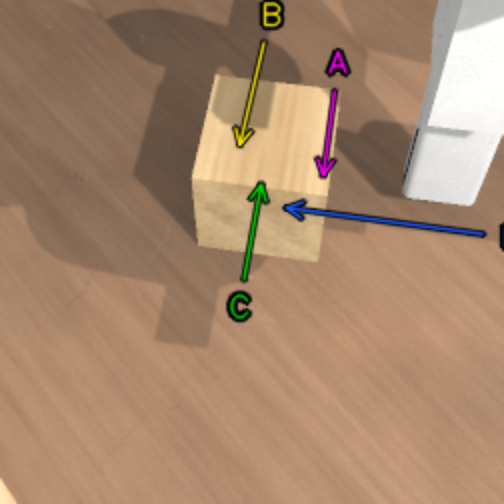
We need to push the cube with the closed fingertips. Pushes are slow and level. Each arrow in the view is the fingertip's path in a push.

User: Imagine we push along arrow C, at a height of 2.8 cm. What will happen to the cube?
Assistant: It slides along with almost no turn.
